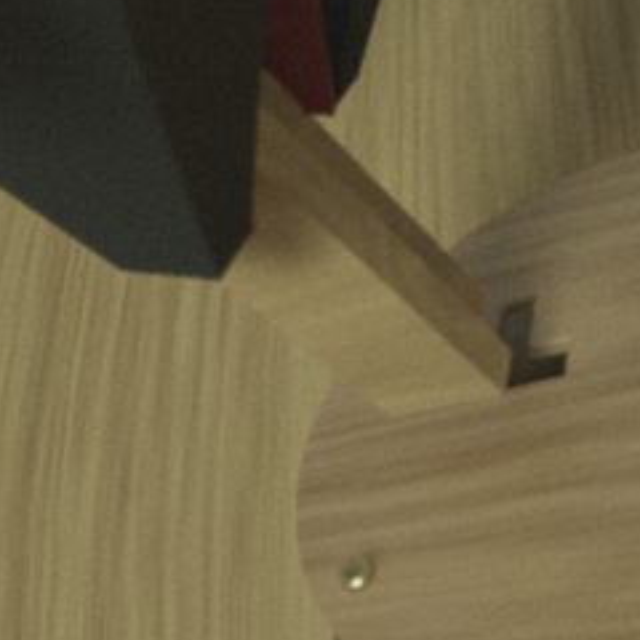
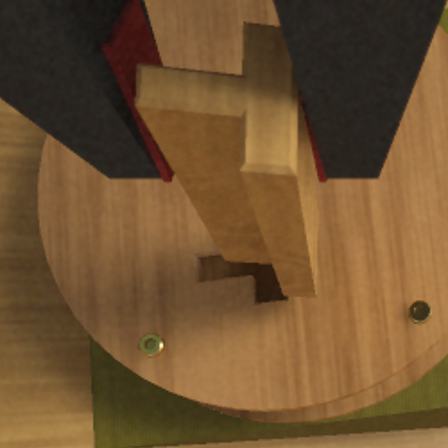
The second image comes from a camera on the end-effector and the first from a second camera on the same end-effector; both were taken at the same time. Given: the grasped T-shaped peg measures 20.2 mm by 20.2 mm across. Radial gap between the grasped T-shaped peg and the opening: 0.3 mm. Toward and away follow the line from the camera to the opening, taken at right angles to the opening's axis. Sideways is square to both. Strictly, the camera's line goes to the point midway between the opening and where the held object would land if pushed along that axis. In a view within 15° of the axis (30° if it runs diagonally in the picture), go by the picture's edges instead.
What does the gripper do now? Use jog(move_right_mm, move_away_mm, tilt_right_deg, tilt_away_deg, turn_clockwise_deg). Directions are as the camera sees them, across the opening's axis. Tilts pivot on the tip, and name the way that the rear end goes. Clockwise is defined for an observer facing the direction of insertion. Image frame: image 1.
jog(7.2, 7.8, 10, 6, -7)
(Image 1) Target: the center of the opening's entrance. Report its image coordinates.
[509, 342]
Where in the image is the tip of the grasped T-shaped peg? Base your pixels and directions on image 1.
[461, 352]
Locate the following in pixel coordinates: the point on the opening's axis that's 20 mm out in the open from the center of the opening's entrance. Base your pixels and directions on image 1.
[454, 250]
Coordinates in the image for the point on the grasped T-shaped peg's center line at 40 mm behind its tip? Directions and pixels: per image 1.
[281, 186]
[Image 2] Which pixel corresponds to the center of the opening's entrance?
[239, 263]
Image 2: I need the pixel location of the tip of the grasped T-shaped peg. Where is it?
[272, 252]
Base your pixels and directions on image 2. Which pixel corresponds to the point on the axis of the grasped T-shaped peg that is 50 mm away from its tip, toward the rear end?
[237, 147]
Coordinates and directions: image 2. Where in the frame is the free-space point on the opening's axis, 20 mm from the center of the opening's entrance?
[207, 225]
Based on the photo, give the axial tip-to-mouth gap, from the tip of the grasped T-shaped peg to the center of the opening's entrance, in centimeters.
0.9 cm
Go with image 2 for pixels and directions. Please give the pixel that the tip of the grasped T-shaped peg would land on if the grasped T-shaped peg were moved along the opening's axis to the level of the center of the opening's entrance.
[283, 267]
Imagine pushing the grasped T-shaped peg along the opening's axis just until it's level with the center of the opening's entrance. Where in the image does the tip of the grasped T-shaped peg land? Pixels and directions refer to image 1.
[486, 391]
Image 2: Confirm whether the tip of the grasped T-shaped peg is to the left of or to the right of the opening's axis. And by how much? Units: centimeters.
Right, 1.1 cm
